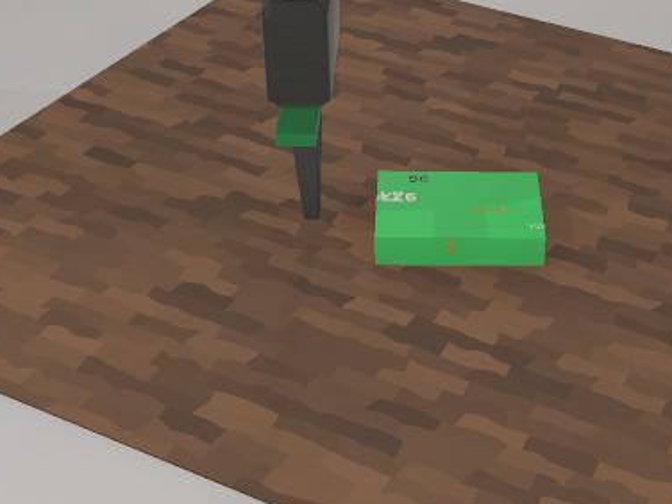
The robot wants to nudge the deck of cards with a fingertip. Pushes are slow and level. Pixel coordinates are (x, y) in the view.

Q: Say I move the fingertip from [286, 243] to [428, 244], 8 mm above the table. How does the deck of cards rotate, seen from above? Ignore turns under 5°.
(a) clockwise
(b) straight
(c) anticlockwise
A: c
